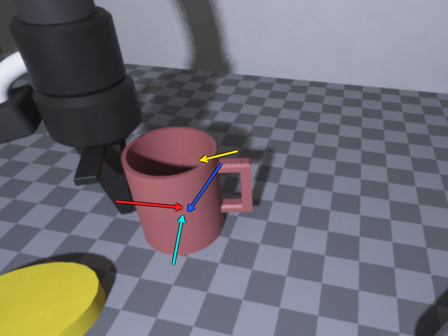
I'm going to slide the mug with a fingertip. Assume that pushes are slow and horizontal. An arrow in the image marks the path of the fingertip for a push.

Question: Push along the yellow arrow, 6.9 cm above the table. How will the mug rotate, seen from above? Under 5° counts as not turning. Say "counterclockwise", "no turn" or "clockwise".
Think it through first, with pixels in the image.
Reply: The push goes from (236, 151) to (201, 160).
In the image, it goes mostly left.
The center of mass is at (185, 195). Projected to the push's height, it's at (180, 165).
The push's line passes through the center of mass.
Pushing left, through the center of mass, slides it with almost no turn.
Answer: no turn
